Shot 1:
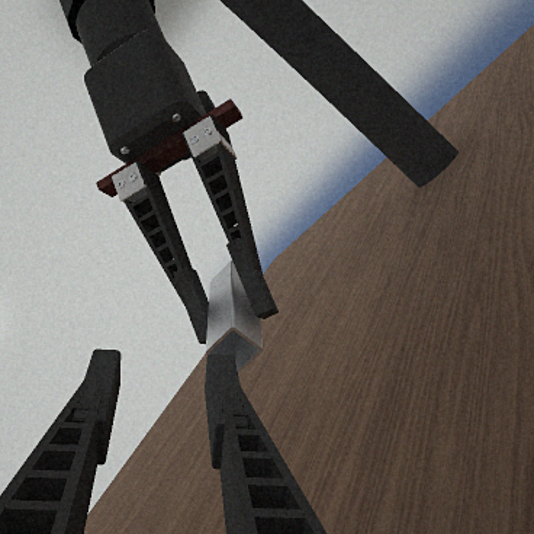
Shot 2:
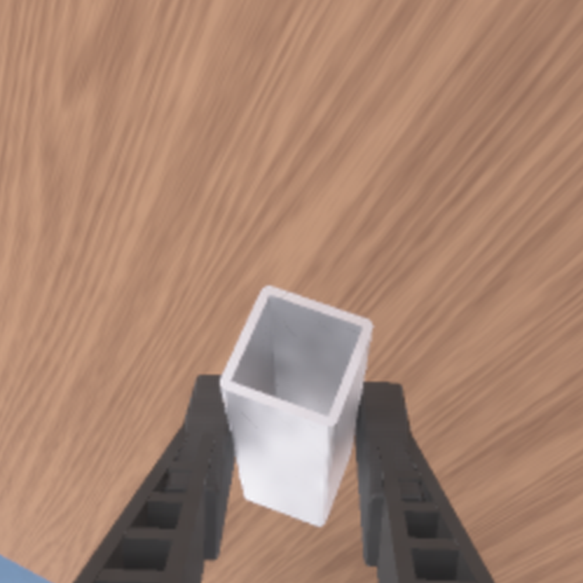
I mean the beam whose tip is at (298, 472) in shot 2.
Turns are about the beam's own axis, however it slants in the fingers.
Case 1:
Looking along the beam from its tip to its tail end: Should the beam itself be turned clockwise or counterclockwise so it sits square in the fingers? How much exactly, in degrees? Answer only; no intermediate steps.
19 degrees clockwise
